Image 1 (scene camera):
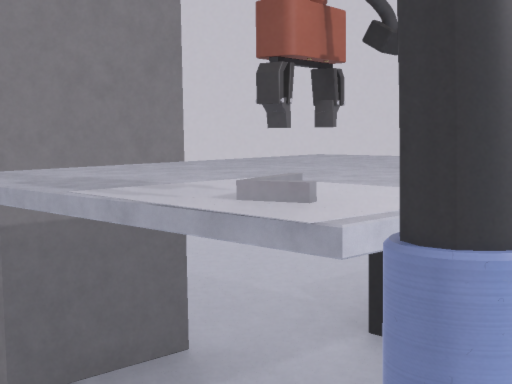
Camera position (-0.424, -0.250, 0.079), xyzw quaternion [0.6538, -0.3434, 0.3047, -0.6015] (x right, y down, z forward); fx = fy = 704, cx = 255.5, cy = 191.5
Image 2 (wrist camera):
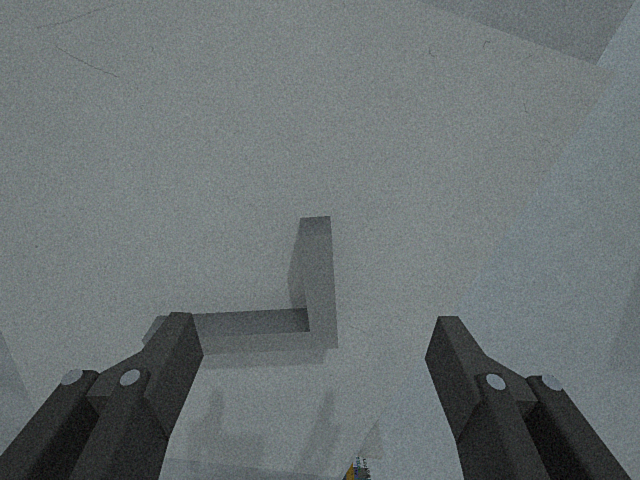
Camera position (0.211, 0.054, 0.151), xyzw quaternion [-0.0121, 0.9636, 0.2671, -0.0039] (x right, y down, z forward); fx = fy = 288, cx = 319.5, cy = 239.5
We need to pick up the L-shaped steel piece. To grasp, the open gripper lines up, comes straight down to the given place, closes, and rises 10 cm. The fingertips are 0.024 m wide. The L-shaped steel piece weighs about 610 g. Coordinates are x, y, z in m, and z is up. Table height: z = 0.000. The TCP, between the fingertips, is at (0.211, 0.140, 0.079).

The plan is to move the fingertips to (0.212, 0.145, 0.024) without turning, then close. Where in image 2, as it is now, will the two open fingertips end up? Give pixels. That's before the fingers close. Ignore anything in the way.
(234, 261) and (393, 264)

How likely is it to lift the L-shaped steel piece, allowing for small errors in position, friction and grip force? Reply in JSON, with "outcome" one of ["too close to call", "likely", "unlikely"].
{"outcome": "unlikely"}
